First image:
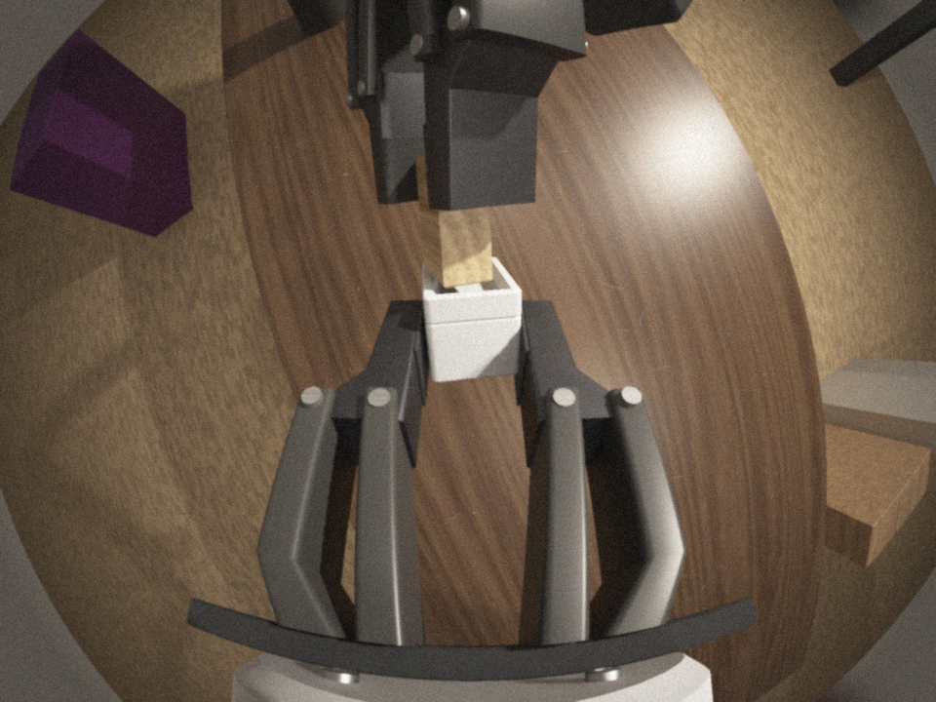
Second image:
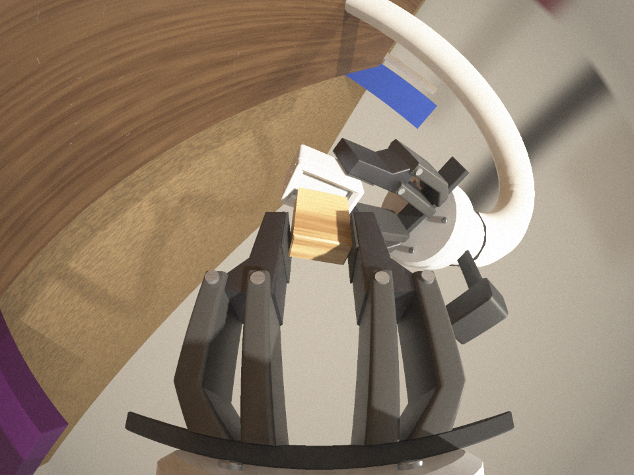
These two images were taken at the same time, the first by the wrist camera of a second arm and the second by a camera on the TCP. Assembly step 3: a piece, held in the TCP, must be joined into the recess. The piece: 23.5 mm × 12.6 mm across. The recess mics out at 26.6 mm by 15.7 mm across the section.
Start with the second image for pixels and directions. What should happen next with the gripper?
Turn the piece 12° clockwise, as seen from its back end. Shift the piece 1 mm right and 3 mm towards the camera. Then slide it straight in.
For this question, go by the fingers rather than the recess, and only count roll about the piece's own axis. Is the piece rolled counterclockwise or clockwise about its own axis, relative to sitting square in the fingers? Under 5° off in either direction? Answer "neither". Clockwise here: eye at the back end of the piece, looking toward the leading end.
Clockwise
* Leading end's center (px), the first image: [455, 273]
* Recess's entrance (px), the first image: [465, 274]
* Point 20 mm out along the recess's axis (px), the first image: [462, 202]
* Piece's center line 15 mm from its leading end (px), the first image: [452, 220]
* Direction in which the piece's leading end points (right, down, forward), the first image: [0.05, 0.88, 0.46]
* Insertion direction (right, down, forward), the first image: [0.04, 0.88, 0.47]
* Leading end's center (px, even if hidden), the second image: [319, 201]
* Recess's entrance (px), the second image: [322, 196]
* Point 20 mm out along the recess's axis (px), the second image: [323, 224]
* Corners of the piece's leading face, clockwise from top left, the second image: [299, 187], [345, 197], [338, 214], [295, 206]
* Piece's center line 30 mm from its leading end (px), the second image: [320, 246]
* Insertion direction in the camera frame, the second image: [-0.01, -0.69, 0.72]
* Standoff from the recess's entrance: 0 mm
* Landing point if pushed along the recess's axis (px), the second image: [319, 201]
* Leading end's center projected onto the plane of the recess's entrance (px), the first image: [455, 274]
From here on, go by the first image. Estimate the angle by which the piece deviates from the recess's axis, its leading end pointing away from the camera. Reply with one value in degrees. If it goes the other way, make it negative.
-1
